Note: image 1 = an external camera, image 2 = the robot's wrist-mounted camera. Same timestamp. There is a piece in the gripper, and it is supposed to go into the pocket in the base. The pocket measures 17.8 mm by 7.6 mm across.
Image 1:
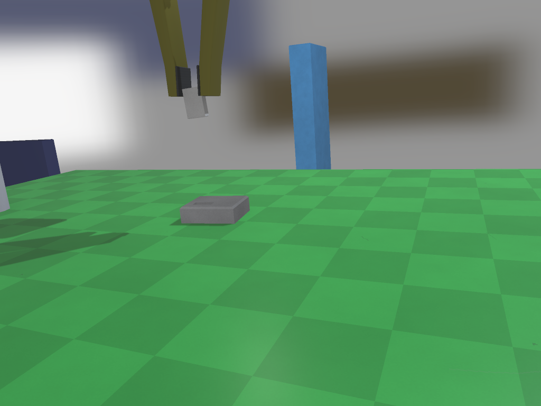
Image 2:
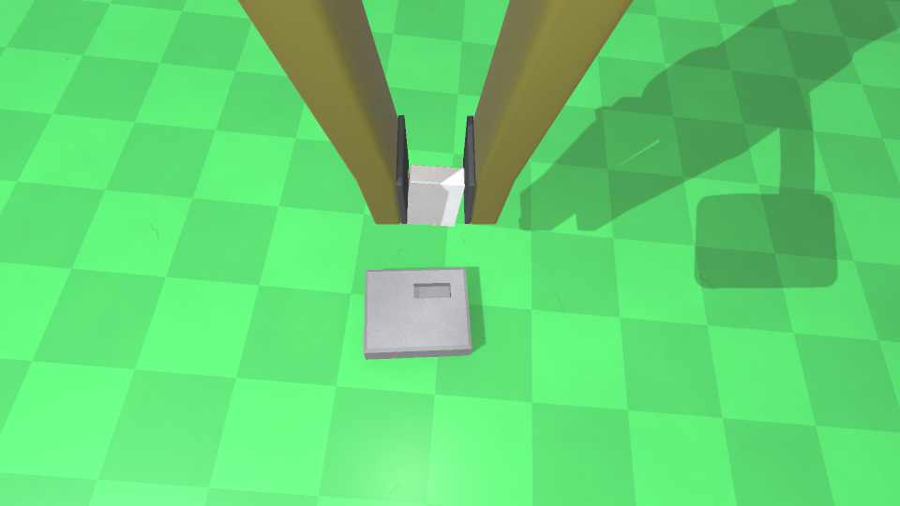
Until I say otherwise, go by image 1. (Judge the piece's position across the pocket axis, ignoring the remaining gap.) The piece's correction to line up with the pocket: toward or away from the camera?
Away
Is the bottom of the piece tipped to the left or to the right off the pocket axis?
right
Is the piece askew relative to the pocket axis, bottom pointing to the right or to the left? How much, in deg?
right, 4°
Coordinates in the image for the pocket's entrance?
(203, 203)
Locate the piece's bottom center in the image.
(198, 117)
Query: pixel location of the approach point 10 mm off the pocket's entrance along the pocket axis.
(202, 192)
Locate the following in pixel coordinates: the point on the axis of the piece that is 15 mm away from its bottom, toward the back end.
(194, 99)
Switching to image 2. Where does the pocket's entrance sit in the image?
(432, 290)
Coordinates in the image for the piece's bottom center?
(429, 217)
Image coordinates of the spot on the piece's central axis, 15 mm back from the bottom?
(434, 192)
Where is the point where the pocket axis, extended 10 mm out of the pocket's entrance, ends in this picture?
(433, 282)
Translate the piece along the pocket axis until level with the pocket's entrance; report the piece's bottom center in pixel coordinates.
(423, 293)
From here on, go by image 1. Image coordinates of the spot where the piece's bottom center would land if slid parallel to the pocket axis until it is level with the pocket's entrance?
(208, 203)
